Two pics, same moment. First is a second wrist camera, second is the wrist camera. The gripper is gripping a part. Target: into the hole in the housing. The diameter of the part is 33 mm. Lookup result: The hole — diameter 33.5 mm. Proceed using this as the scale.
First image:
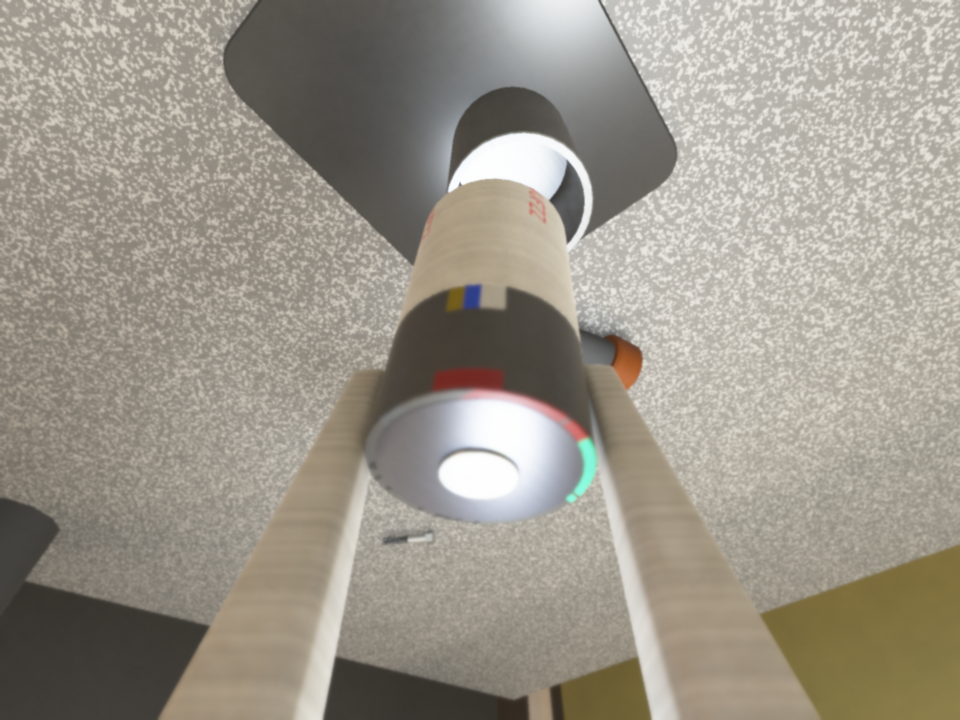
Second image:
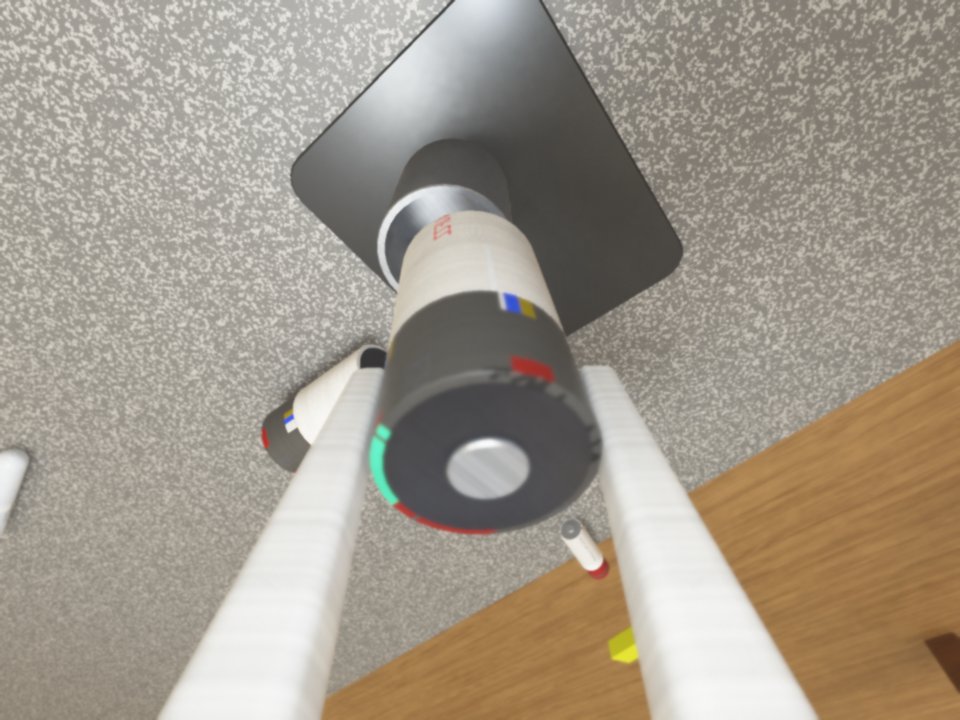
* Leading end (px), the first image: [494, 246]
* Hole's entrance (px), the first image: [518, 210]
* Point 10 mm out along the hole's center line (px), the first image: [521, 228]
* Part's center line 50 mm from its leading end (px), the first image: [483, 410]
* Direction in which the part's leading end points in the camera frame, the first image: [0.06, -0.69, 0.72]
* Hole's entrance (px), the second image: [446, 254]
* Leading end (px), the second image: [470, 277]
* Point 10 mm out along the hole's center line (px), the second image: [444, 272]
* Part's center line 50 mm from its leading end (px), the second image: [483, 414]
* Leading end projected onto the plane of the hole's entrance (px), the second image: [471, 249]
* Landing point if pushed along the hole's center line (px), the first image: [492, 216]
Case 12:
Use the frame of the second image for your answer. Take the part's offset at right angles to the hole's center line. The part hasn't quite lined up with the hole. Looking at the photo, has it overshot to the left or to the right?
It has overshot to the right.
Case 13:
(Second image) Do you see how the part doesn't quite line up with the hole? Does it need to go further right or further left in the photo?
It needs to go further left.
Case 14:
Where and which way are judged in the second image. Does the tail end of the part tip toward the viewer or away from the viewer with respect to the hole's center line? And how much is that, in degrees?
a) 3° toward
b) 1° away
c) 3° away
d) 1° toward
a
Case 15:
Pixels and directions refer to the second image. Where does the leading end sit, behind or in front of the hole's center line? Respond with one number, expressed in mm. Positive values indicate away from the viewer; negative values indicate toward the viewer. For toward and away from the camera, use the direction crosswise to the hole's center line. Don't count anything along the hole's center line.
-2.4
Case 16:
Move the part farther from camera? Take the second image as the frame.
Yes
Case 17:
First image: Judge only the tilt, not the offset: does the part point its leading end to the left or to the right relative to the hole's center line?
Right
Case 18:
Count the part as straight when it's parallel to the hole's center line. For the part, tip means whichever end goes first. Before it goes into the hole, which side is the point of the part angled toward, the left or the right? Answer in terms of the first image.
It's angled toward the right.
